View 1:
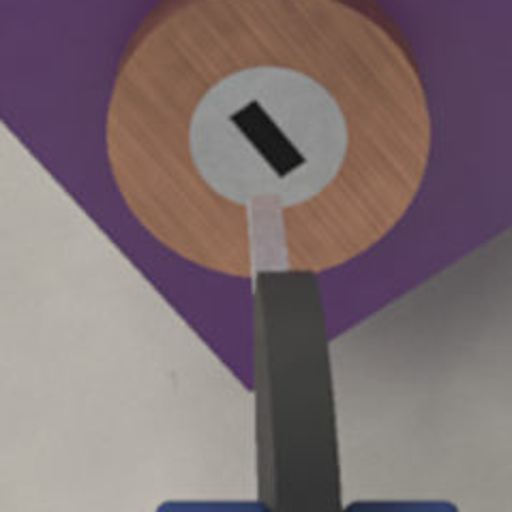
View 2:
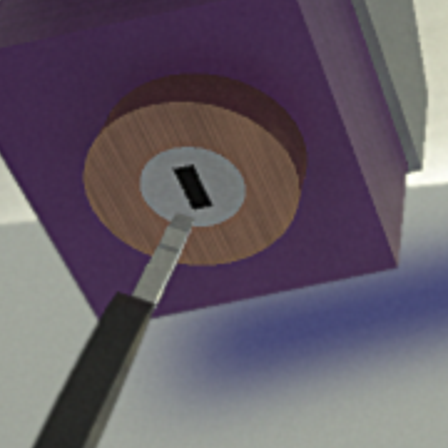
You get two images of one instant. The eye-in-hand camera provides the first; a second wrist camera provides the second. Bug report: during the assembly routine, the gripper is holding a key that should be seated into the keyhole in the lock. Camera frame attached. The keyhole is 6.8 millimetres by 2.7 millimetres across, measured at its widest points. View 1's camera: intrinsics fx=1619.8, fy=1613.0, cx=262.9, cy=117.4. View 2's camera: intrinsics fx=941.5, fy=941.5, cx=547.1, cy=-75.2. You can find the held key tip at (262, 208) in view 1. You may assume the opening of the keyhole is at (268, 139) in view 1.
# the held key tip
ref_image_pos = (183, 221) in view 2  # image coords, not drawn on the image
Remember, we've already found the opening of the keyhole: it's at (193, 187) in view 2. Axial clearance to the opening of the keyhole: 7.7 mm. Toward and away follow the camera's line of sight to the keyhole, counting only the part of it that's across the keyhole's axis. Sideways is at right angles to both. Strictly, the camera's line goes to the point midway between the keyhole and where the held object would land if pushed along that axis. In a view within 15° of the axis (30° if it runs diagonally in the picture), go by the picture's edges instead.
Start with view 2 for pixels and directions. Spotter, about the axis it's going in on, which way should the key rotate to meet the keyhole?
Counterclockwise
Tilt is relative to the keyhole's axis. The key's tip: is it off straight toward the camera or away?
Away, by 5°.
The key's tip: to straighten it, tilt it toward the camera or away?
Toward, by 5°.
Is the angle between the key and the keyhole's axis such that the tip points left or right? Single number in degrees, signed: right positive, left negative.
4
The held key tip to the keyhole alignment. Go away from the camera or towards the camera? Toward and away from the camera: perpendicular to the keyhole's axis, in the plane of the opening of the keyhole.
away
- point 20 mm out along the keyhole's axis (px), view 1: (265, 266)
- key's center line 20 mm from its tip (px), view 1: (280, 378)
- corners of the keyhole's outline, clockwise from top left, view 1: (228, 117), (255, 98), (307, 160), (280, 178)
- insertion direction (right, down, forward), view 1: [0.01, -0.42, 0.91]
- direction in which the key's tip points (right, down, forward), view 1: [-0.06, -0.50, 0.87]
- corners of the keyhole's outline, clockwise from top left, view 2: (171, 168), (193, 163), (213, 206), (192, 210)
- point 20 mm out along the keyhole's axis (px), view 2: (140, 321)
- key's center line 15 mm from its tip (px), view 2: (135, 318)
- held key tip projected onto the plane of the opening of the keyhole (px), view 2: (201, 175)
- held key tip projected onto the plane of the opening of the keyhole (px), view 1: (263, 163)
